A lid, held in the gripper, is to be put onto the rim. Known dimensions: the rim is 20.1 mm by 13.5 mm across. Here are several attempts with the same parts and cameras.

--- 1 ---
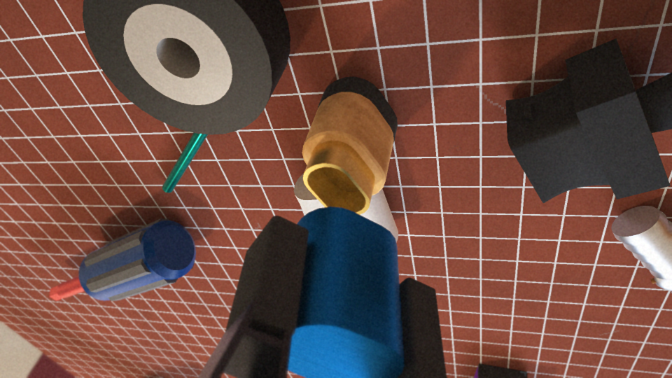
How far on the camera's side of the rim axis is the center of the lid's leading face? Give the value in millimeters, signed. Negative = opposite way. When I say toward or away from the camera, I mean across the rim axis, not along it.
-3.7
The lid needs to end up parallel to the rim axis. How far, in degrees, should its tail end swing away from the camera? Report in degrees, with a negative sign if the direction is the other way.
+8
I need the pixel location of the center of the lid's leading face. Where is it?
(345, 241)
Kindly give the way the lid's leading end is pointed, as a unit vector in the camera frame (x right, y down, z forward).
[0.05, -0.65, 0.76]

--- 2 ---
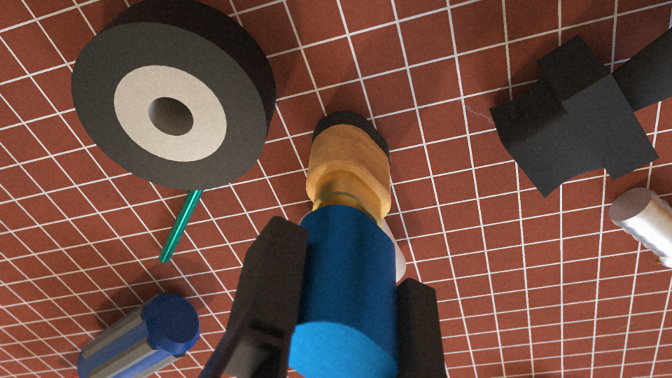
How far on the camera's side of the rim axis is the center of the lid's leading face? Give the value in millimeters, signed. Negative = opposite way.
-0.3
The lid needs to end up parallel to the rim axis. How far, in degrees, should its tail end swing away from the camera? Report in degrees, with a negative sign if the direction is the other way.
0
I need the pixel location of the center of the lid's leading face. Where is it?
(347, 242)
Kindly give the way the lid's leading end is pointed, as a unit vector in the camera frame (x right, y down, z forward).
[0.07, -0.64, 0.76]

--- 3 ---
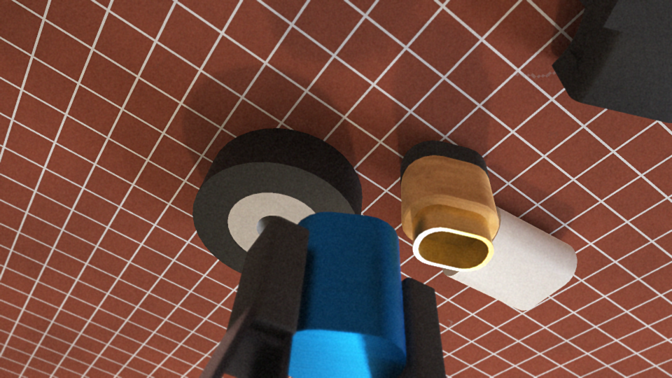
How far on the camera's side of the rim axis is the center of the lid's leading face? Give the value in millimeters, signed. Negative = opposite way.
+5.3
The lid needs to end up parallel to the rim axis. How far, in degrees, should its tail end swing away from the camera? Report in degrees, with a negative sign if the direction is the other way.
-1
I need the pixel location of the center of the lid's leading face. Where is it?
(345, 241)
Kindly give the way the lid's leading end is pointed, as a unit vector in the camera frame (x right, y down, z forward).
[0.05, -0.65, 0.76]

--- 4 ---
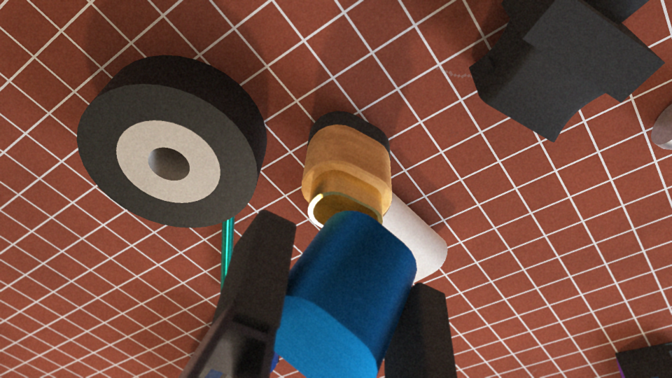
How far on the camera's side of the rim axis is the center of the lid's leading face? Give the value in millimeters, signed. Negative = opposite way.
-4.0
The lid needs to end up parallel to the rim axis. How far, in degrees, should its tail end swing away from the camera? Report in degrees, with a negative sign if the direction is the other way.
+10
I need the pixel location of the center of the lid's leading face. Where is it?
(367, 252)
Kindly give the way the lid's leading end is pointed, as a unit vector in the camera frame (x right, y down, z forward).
[0.37, -0.47, 0.80]

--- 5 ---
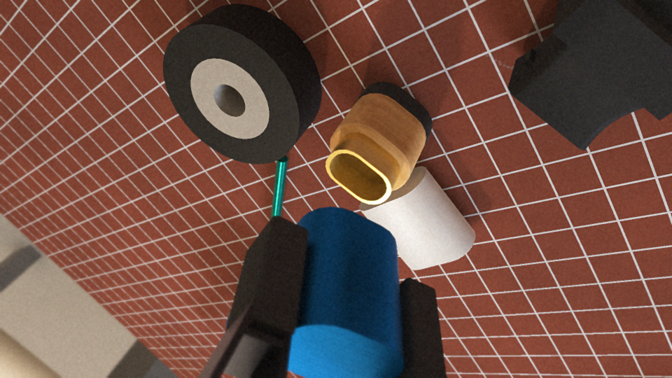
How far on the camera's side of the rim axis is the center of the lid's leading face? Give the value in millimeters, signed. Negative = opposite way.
-1.0
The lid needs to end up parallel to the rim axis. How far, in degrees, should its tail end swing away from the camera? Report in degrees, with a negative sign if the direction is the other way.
+8
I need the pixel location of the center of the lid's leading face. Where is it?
(345, 241)
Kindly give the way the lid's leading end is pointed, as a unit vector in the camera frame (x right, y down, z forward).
[0.05, -0.65, 0.76]

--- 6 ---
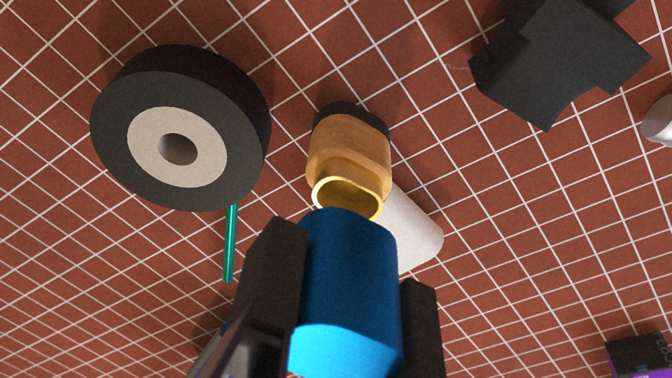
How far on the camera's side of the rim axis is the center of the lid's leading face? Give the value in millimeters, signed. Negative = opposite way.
0.0
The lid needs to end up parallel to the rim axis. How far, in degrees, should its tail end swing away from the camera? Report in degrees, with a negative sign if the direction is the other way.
0
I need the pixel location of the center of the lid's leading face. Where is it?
(345, 241)
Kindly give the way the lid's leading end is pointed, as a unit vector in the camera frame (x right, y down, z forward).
[0.05, -0.65, 0.76]

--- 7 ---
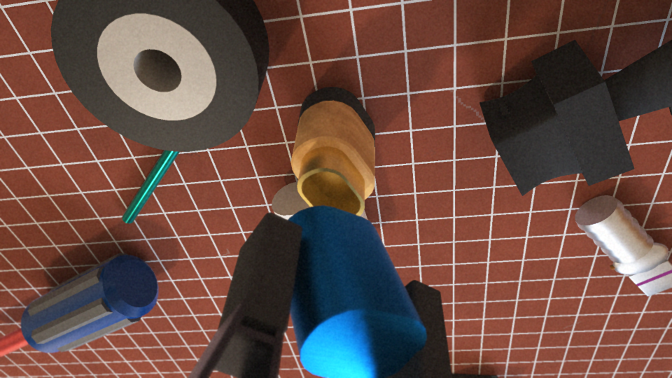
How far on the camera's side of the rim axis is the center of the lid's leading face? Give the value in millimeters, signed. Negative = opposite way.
-4.8
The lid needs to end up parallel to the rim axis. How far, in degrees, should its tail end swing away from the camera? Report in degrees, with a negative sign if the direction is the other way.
+8
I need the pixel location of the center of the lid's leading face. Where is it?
(327, 241)
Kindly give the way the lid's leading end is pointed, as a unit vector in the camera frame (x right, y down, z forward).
[-0.25, -0.56, 0.79]
